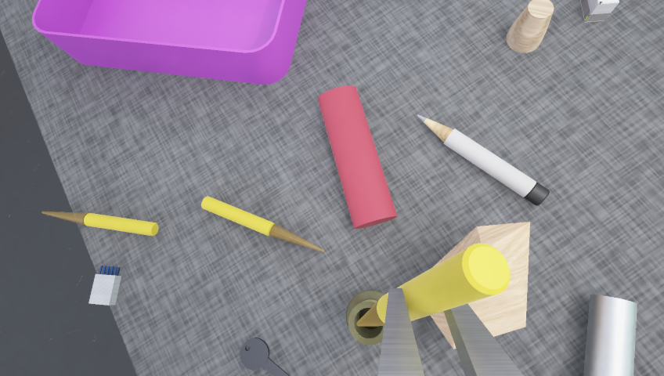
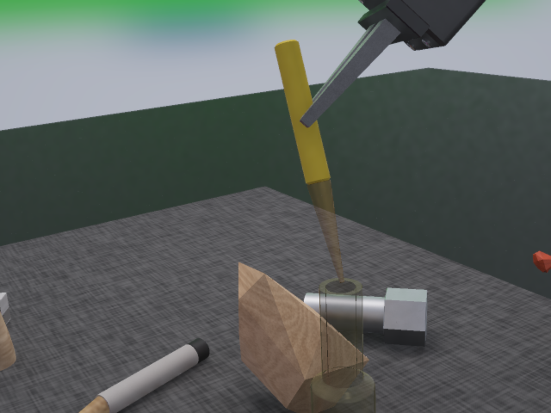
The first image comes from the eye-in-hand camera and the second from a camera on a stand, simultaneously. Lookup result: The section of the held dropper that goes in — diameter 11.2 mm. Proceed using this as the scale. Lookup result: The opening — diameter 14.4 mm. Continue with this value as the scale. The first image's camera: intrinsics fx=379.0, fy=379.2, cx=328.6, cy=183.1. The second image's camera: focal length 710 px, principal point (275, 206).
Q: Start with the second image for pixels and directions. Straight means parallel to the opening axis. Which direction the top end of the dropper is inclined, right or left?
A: It is inclined to the left.
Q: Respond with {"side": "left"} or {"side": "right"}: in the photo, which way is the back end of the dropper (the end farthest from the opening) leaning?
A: {"side": "left"}
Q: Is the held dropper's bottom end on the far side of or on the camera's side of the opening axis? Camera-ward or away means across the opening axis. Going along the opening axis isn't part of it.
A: Camera's side
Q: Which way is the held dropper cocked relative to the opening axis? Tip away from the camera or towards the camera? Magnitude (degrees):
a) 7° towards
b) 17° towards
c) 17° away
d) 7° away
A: b
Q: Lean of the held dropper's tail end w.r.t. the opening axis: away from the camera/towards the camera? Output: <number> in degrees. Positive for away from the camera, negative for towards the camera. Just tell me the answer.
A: +17
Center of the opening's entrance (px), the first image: (368, 322)
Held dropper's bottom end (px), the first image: (358, 323)
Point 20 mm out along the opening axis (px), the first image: (367, 326)
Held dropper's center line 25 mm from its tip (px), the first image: (373, 317)
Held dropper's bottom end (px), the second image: (341, 282)
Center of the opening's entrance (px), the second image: (340, 286)
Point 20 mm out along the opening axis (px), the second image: (339, 246)
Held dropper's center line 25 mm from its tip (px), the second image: (329, 229)
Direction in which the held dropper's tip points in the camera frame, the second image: [0.23, 0.97, 0.00]
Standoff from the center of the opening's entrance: 4 mm
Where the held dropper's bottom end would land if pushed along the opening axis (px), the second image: (342, 290)
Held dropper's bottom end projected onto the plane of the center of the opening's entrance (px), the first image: (359, 323)
